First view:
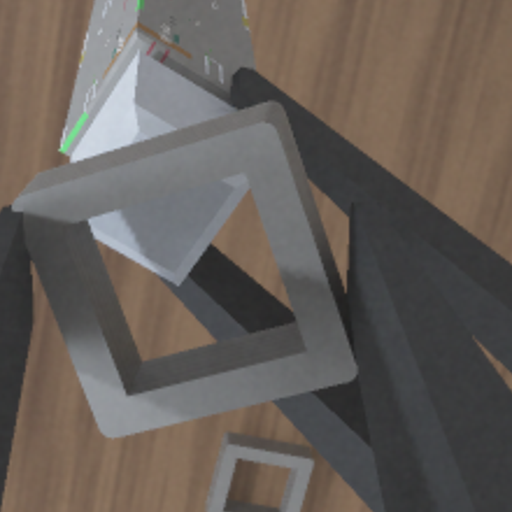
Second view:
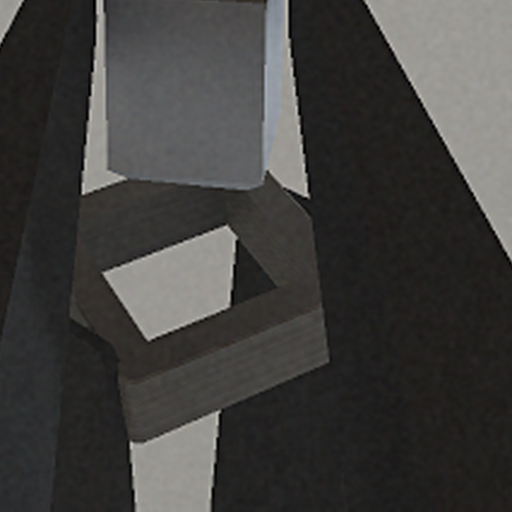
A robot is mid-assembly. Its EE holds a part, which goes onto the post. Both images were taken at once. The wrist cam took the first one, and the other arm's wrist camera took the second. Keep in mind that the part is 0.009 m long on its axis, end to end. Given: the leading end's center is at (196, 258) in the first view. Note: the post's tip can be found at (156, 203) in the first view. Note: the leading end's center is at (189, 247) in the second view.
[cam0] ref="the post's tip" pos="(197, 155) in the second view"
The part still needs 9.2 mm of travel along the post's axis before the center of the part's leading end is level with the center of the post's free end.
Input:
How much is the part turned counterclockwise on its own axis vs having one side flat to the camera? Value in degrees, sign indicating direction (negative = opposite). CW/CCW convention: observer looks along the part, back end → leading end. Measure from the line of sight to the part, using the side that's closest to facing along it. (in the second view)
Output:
-25

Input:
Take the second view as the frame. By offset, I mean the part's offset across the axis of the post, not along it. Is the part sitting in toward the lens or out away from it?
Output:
in

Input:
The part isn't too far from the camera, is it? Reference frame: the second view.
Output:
No, it isn't.

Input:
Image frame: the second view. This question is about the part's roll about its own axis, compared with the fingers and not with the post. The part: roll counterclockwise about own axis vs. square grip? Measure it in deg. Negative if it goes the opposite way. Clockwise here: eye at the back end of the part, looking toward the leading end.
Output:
+19

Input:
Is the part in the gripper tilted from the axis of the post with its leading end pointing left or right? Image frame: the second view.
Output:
left

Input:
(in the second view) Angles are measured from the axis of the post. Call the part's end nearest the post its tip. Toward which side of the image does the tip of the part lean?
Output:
Left

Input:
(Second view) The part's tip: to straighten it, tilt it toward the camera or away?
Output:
Away, by 10°.

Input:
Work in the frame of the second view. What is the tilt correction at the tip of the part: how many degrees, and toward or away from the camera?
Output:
10° away from the camera

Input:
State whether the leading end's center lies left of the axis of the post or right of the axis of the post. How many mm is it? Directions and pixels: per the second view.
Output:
0.9 mm left

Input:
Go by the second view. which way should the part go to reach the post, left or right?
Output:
right
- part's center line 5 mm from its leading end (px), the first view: (189, 274)
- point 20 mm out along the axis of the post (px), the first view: (153, 277)
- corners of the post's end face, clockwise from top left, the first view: (138, 130), (235, 187), (174, 273), (80, 219)
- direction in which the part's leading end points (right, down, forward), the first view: [0.20, -0.33, 0.92]
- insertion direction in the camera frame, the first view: [0.04, -0.41, 0.91]
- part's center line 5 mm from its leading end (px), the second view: (191, 279)
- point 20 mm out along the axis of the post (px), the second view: (196, 299)
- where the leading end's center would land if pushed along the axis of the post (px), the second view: (189, 178)
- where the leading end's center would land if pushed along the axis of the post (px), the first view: (195, 226)
